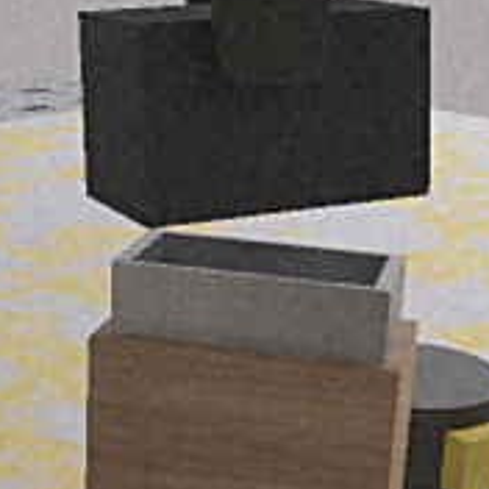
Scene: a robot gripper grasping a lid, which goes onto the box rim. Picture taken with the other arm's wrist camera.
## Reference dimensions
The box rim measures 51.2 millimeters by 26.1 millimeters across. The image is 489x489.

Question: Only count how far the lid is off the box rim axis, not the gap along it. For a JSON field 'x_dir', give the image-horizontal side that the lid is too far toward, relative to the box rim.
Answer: left

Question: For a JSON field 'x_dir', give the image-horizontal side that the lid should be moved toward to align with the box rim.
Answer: right

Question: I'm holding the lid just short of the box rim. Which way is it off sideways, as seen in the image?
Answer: Left.

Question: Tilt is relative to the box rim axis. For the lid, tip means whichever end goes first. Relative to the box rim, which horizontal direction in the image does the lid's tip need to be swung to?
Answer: Left

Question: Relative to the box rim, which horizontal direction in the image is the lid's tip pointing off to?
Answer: Right

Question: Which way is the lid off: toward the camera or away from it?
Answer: Toward the camera, 6 mm.

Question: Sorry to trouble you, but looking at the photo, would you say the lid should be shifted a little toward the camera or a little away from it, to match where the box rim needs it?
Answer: away
